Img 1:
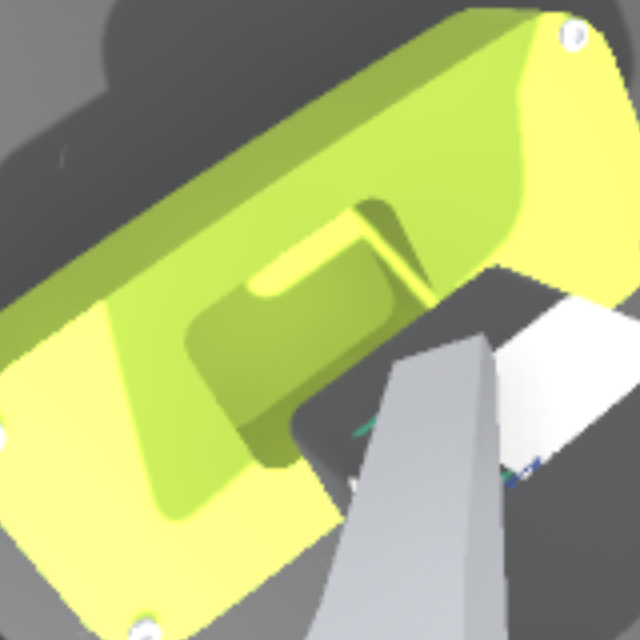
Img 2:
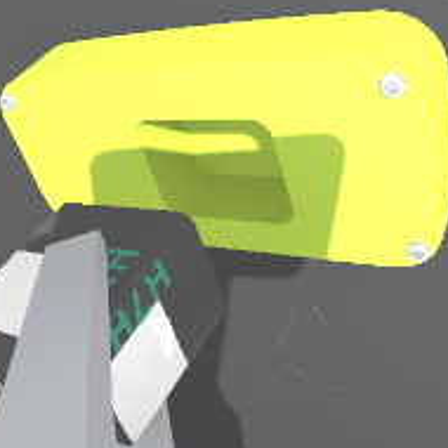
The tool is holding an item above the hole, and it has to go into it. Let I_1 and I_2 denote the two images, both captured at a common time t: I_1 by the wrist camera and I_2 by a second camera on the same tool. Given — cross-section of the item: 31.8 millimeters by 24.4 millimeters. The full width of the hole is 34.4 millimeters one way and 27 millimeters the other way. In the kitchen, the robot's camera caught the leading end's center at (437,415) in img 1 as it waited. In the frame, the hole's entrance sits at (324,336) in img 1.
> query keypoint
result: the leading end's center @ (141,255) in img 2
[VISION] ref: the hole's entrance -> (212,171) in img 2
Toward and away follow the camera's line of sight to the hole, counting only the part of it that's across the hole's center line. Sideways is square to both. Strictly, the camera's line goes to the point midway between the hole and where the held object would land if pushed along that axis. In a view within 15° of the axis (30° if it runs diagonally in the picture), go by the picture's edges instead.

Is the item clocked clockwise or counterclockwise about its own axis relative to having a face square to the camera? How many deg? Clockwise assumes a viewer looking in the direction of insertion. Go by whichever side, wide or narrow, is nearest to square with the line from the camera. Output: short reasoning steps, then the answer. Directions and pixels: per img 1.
Across its leading end, its midline runs from (329,498) to (539,336)
Square to the camera, that would run from (363,530) to (511,300)
So it's rolled about 24° clockwise
Answer: 24 degrees clockwise
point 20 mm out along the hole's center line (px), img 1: (394,381)
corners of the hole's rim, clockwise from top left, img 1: (173,332), (382,186), (458,340), (270,482)
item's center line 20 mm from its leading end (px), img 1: (537,479)
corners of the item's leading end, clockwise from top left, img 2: (57,200), (191,211), (229,313), (102,290)
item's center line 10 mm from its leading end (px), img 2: (113,291)
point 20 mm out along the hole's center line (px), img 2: (168,229)
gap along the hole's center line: 29.6 mm
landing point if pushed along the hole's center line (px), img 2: (211,167)
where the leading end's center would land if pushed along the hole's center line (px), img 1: (328,343)

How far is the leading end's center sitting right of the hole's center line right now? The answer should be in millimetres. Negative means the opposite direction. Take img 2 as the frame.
-0.9

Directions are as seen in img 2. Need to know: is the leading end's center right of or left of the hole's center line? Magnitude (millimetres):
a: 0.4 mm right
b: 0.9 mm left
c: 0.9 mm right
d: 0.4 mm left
b
